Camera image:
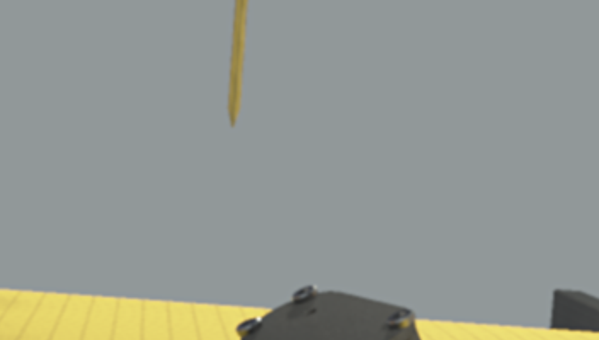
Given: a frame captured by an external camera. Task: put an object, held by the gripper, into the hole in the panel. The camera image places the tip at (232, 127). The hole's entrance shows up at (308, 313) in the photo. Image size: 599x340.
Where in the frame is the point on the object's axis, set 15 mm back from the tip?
(237, 63)
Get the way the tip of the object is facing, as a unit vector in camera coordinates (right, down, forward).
[-0.09, 0.94, 0.34]
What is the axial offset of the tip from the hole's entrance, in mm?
49.4 mm
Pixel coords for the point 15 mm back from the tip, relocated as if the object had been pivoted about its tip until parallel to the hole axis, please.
(206, 68)
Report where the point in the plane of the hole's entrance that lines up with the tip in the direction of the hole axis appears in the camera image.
(313, 313)
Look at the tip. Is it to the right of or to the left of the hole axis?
Right
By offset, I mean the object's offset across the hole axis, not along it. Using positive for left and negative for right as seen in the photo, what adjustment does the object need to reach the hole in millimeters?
+1.1 mm
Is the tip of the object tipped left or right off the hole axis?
Left
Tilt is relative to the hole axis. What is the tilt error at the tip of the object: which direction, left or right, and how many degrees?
Left, 27.0°
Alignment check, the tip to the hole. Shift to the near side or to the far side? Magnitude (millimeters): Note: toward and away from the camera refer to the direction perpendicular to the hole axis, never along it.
Far side, 1.8 mm
